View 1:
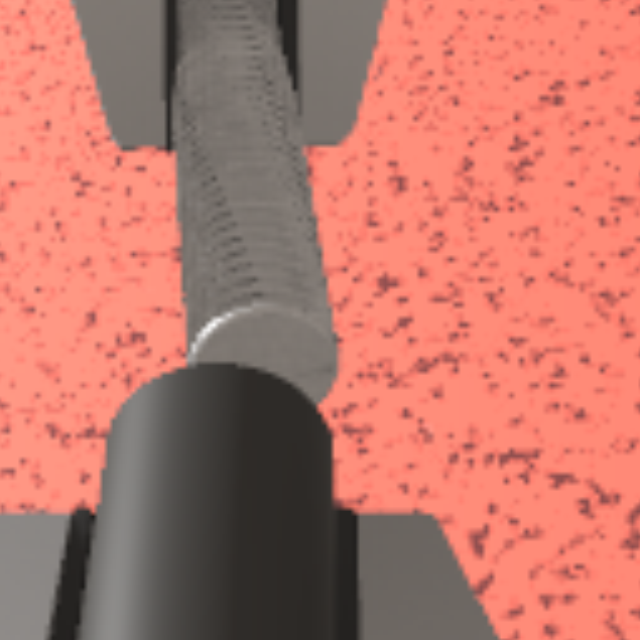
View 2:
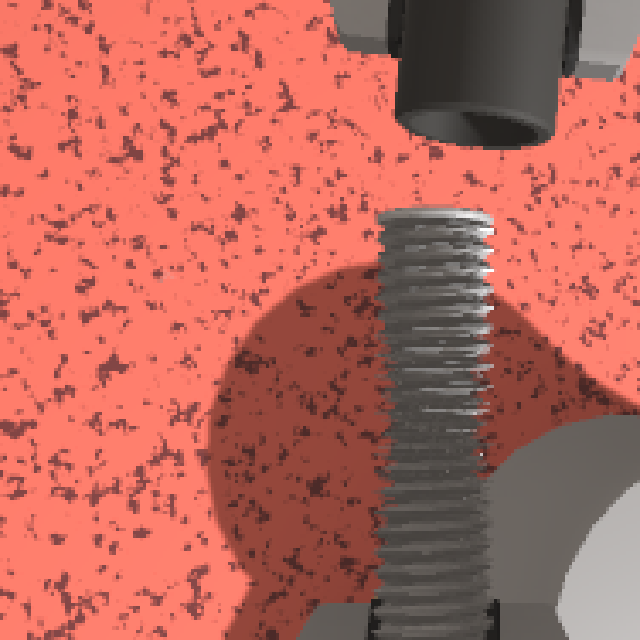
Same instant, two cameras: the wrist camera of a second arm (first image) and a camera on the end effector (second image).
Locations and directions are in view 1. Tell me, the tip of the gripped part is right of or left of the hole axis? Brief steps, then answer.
Tip at (264, 370), hole at (220, 446)
Gap along the axis ≈ 7.4 mm
Pushed straight in, it lands at (262, 451)
Its miss has a component of 42.0 px right
Scale that way ≈ 16.77 px/mm
Offset = 42.0 / 16.77 = 2.5 mm
So: Right

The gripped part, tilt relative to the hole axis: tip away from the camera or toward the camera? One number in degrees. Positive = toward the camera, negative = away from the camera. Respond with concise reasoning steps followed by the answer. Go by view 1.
Tip at (264, 370)
30 mm back along its center line: (235, 122)
If it were straight, that would be at (273, 119)
The difference has a component of 3.6 px away from the camera
At about 10.92 px/mm, that's 3.6 / 10.92 = 0.3 mm
Its tail end leans asin(0.3 / 30) = 1° that way, so its tip points toward the camera
So: 1

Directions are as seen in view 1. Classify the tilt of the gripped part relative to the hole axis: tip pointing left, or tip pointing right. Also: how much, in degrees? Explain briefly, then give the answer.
Tip at (264, 370)
30 mm back along its center line: (235, 122)
If it were straight, that would be at (273, 119)
The difference has a component of 38.0 px left
At about 12.89 px/mm, that's 38.0 / 12.89 = 2.9 mm
Its tail end leans asin(2.9 / 30) = 6° that way, so its tip points right
So: Right, 6 degrees
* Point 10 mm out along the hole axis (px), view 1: (227, 340)
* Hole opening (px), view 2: (474, 130)
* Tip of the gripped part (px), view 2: (434, 215)
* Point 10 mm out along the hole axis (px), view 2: (461, 249)
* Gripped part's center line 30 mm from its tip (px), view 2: (433, 582)
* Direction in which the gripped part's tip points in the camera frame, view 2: [0.00, -1.00, 0.06]
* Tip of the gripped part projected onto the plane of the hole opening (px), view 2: (444, 127)

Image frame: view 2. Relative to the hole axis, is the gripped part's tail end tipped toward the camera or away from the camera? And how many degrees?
0 degrees

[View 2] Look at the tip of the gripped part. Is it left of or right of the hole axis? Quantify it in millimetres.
Left, 2.5 mm
